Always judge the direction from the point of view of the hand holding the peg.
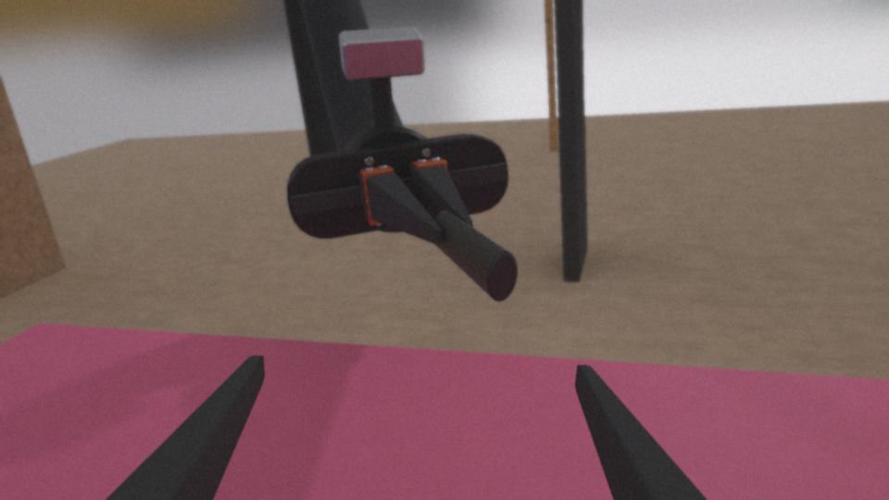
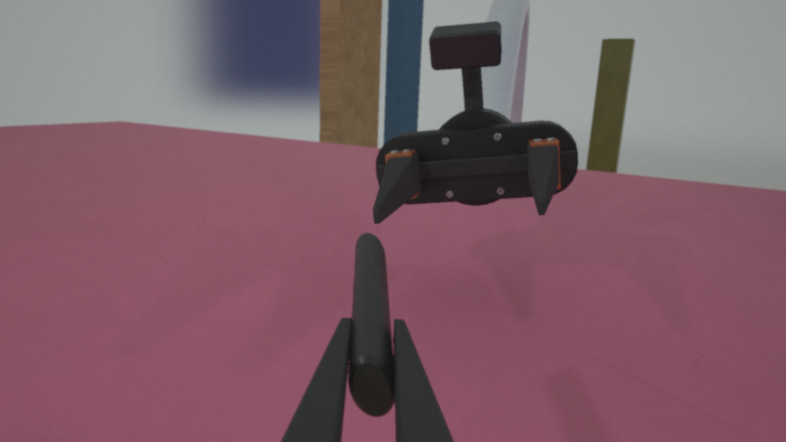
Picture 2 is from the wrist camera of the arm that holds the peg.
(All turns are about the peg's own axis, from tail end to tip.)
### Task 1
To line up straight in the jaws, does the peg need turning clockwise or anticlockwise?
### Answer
clockwise
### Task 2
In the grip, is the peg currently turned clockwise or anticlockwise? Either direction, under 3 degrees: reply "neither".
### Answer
anticlockwise
